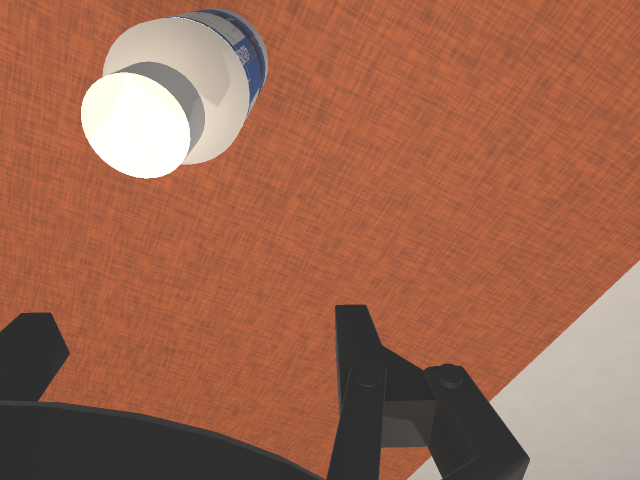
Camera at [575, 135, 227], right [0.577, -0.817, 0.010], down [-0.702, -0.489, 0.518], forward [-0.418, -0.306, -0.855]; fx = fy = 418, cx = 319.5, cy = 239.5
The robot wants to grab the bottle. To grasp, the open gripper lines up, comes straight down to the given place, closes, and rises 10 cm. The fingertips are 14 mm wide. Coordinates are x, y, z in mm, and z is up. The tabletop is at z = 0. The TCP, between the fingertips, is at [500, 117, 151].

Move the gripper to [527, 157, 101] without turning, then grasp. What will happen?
It's held firmly, and lifts cleanly.
